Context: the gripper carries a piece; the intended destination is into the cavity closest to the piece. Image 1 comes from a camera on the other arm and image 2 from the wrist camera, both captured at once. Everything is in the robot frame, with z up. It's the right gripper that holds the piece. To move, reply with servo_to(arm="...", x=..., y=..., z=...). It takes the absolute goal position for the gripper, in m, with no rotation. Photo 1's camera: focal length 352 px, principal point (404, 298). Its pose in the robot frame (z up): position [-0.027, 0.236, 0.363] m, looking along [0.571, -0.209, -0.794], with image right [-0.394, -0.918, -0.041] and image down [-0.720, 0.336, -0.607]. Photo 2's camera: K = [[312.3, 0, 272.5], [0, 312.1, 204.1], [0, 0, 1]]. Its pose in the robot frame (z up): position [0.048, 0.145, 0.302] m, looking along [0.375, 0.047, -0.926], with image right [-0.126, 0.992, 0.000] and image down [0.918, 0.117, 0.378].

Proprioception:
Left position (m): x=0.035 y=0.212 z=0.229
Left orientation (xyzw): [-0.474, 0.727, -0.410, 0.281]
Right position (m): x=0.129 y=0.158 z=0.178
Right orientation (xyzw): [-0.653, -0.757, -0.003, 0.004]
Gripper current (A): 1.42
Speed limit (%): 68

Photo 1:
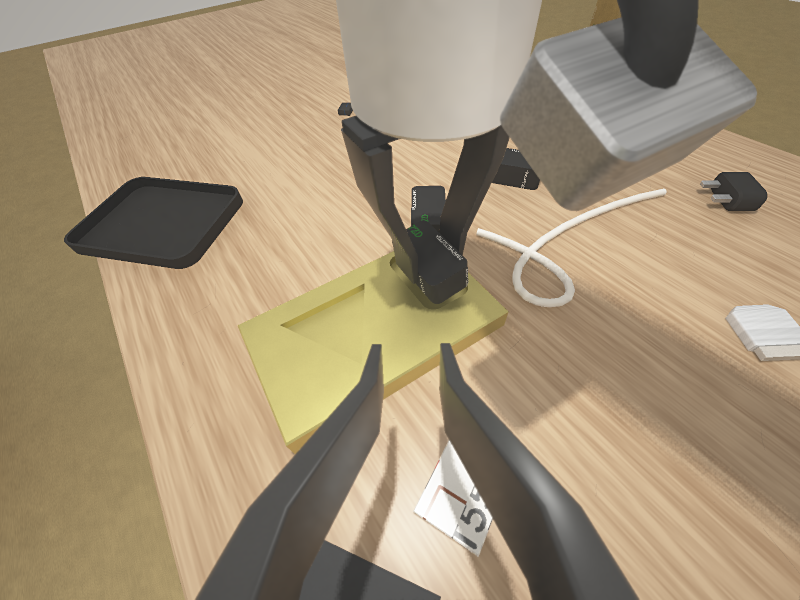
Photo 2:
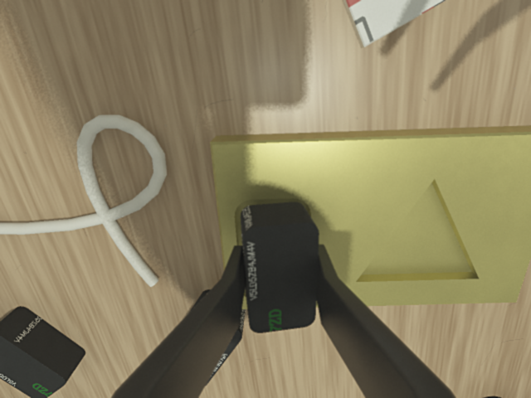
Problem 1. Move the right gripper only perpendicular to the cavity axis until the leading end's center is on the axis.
servo_to(arm="right", x=0.134, y=0.159, z=0.178)
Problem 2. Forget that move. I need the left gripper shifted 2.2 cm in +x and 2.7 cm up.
servo_to(arm="left", x=0.057, y=0.212, z=0.256)
